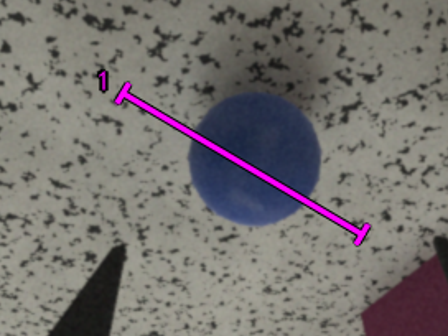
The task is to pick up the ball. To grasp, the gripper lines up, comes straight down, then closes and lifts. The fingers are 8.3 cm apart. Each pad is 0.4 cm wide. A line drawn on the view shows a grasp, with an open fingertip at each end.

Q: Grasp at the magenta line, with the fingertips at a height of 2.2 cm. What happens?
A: It's held firmly, and lifts cleanly.
